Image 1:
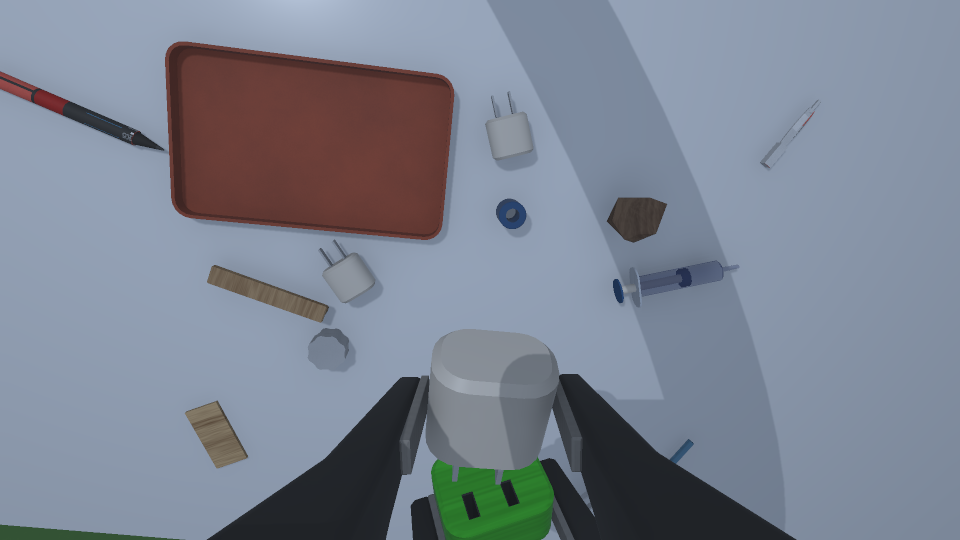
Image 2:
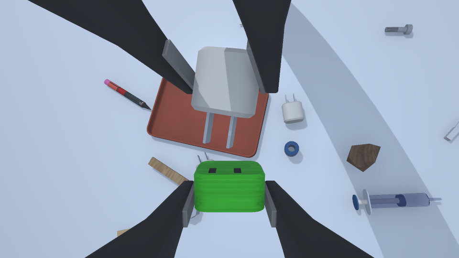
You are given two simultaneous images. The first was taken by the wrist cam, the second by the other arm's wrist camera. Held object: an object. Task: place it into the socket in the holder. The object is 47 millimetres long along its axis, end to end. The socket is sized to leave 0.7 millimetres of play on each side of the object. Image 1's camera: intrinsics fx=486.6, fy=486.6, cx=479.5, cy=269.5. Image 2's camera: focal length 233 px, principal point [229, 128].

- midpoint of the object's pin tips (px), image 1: [476, 474]
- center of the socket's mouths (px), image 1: [490, 498]
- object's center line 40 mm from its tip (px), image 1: [493, 374]
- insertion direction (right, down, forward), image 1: [0.03, 0.82, 0.57]
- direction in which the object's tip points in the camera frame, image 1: [-0.11, 0.85, 0.51]
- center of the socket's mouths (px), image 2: [224, 170]
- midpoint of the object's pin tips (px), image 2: [217, 145]
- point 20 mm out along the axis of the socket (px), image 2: [224, 131]
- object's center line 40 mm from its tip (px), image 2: [229, 66]
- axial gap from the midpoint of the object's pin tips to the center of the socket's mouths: 13 mm
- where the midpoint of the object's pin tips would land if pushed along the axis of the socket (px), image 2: [217, 169]
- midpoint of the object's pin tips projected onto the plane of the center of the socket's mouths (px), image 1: [477, 497]
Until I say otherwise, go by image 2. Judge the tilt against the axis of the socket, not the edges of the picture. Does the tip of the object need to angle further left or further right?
Further right
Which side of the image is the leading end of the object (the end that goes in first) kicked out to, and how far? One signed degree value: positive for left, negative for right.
9°
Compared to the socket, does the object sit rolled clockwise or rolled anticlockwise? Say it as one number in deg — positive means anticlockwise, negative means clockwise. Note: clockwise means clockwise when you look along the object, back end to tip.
-18
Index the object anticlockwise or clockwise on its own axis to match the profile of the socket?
anticlockwise
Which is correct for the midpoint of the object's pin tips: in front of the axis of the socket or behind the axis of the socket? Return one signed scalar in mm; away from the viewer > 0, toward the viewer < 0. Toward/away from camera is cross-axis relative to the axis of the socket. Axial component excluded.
+2
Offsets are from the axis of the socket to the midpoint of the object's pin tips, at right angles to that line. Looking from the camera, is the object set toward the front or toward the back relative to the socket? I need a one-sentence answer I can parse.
It is set toward the back.
